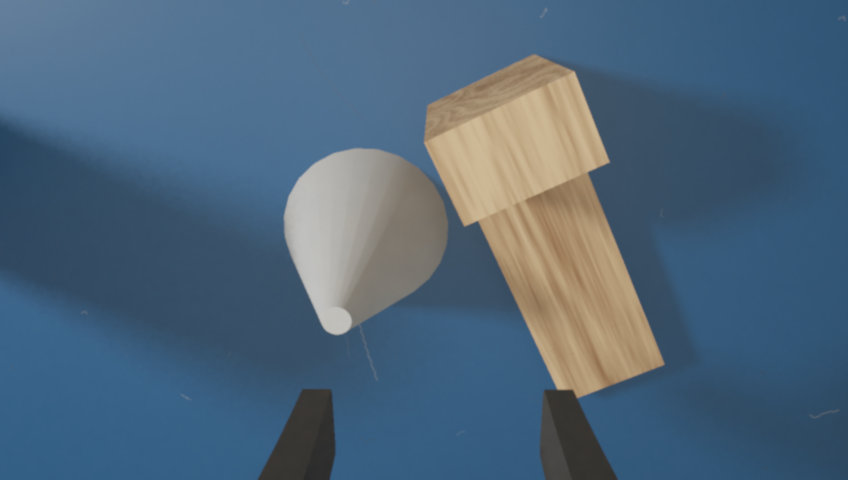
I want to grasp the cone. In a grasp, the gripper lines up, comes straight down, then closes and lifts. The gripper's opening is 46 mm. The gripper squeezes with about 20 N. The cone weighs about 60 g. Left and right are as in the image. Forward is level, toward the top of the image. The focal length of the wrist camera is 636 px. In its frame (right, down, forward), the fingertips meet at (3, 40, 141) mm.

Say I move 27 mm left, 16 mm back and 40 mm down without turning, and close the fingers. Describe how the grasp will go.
The fingers miss it, and close on air.

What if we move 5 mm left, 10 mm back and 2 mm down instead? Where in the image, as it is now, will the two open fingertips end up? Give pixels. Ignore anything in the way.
(314, 451) and (514, 452)

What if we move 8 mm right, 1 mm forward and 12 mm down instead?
(374, 385) and (567, 386)
